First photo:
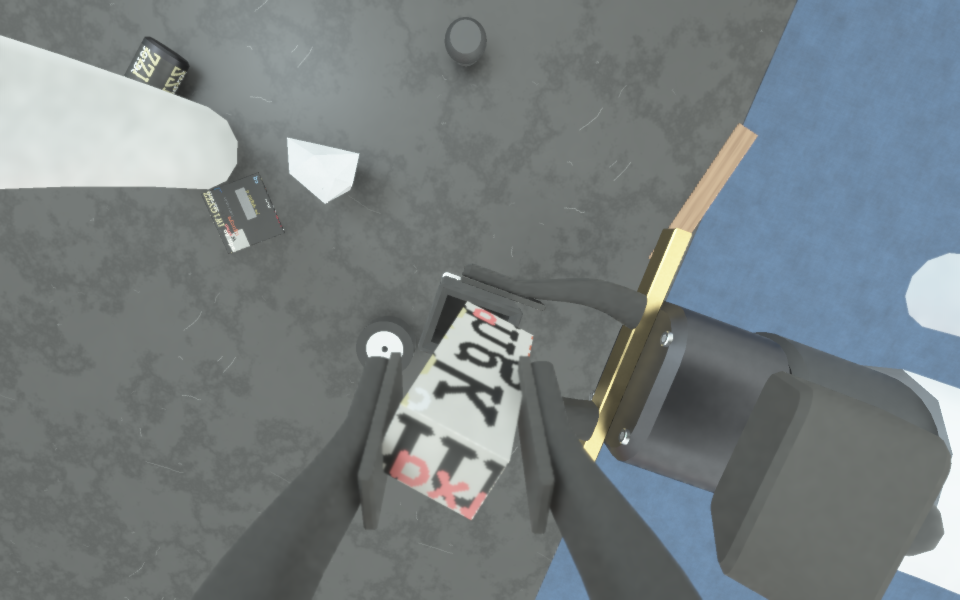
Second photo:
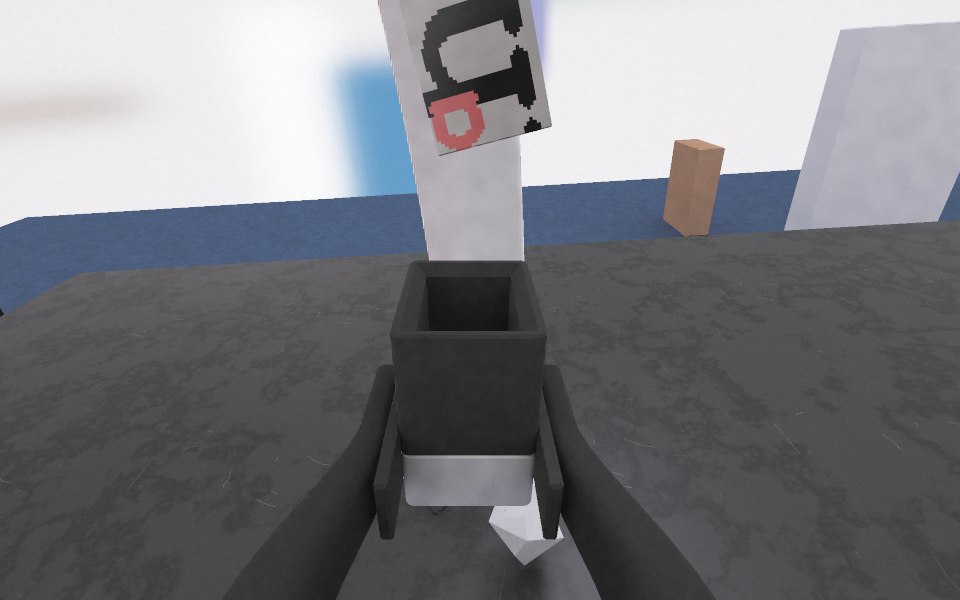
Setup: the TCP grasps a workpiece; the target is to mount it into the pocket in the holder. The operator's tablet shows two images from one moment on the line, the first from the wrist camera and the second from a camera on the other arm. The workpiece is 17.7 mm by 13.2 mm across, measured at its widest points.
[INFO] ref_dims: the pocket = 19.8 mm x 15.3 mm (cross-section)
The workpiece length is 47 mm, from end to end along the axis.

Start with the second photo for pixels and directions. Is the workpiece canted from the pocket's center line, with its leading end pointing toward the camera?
yes

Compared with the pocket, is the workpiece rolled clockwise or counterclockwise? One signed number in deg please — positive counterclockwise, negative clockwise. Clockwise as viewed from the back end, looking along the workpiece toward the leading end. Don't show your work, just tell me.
-6

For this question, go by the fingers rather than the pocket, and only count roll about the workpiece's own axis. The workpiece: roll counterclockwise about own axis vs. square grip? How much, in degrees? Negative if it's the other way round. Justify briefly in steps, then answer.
Across its leading end, its midline runs from (450, 152) to (549, 126)
Square in the fingers, that would run from (451, 152) to (544, 127)
So it's rolled about 23° clockwise
Answer: -23

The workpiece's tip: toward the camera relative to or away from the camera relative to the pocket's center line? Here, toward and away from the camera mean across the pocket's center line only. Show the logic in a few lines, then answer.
The second photo: leading end at (498, 139), pocket at (468, 291)
The first photo: leading end at (488, 340), pocket at (470, 330)
Let g be the gap along the axis, d the offset away from the second photo's camera, and s the offset to the right in the second photo
s ≈ 4.0 mm
In the second photo it looks 19.9 mm out along the axis: 0.89 g + 0.45 d - 0.01 s = 19.9
In the first photo it looks 4.2 mm across the axis (right is positive): -0.89 d + 0.46 s = 4.2
Solving: g = 23.7 mm, d = -2.7 mm
Answer: toward

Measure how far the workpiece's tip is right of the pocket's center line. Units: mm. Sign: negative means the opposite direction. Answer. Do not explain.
4.0
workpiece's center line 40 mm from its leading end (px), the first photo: (448, 437)
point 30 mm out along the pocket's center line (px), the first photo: (473, 358)
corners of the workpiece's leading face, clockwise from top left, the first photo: (467, 301), (533, 335), (508, 377), (445, 344)
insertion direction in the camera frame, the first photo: [-0.02, -0.15, 0.99]
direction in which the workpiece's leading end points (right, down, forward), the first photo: [0.21, -0.32, 0.93]
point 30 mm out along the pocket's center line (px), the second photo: (468, 85)
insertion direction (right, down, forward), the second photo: [0.00, 0.88, 0.47]
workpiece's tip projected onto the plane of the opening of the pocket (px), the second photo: (494, 299)
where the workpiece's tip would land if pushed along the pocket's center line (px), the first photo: (483, 321)

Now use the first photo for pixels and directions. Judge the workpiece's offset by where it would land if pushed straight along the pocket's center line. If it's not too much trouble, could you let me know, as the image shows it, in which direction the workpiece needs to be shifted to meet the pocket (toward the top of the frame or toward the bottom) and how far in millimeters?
Toward the bottom of the frame, 2.8 mm

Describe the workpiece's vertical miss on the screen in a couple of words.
Too far up
